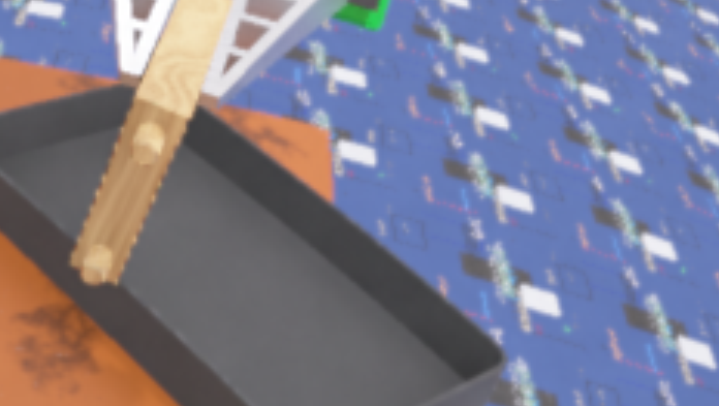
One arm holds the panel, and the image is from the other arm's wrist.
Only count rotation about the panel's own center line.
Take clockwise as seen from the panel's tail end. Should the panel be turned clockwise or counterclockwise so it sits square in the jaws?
clockwise
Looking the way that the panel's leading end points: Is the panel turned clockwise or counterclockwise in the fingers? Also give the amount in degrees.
9.2° counterclockwise
